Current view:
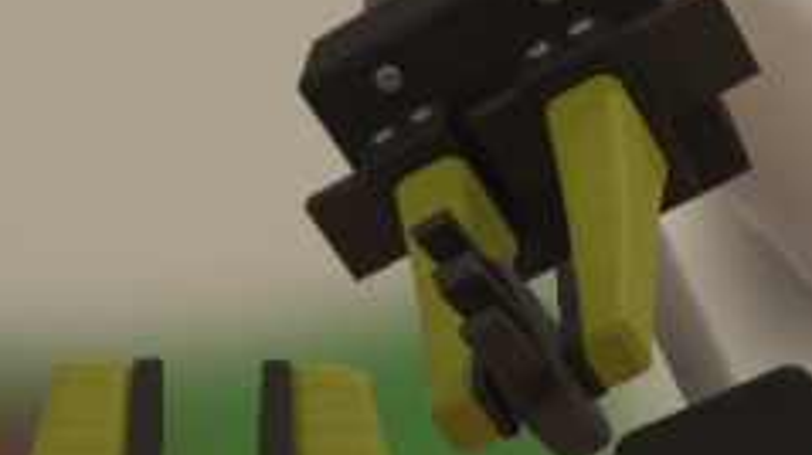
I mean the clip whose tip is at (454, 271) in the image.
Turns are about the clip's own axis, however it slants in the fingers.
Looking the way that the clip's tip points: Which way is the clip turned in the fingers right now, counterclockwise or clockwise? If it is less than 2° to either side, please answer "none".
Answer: clockwise
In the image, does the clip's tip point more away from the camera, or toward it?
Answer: toward
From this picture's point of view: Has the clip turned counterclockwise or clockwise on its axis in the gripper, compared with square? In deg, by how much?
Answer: counterclockwise, 8°
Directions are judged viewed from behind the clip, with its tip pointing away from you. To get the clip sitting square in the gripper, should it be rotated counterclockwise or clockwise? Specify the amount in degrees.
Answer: counterclockwise, 8°
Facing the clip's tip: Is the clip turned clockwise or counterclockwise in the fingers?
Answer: counterclockwise
